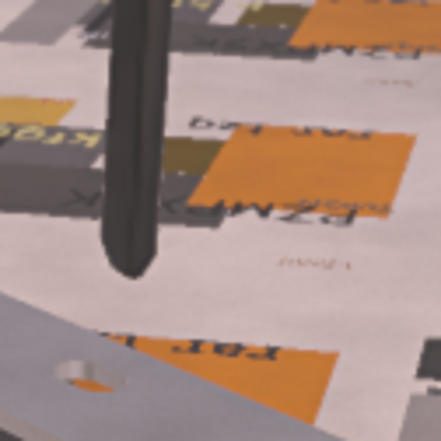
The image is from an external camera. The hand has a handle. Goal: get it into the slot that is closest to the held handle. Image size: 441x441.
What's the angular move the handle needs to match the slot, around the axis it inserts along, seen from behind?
8 degrees counterclockwise
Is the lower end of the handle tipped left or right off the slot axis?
left
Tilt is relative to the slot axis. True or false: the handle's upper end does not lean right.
false
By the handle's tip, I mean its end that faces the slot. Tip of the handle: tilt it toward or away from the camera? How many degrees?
Toward, 7°
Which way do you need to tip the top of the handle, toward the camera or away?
away
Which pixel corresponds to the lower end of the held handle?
[126, 269]
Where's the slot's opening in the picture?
[89, 376]
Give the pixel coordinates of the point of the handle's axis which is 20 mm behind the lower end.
[134, 146]
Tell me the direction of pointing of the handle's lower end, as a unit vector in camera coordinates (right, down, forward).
[-0.07, 0.89, 0.45]
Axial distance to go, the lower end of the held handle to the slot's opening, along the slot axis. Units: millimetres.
16.1 mm
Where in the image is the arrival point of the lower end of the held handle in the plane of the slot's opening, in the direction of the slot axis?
[126, 369]
